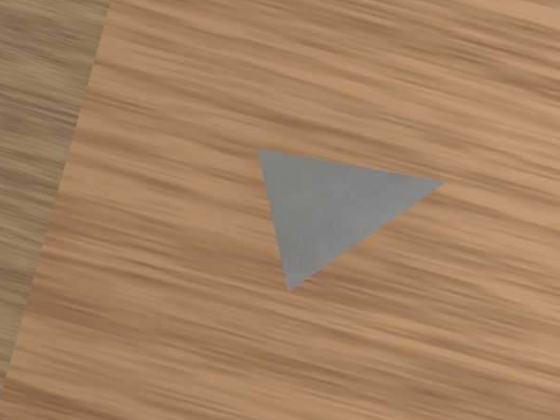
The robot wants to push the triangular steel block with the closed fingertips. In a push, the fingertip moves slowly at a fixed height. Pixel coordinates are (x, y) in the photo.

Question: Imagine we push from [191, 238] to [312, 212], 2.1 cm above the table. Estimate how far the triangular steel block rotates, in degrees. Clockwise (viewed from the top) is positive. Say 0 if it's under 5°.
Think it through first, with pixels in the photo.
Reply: In the photo, it goes mostly right.
The center of mass is at [332, 207].
The push's line passes through the center of mass.
Pushing right, through the center of mass, slides it with almost no turn.
Answer: 0
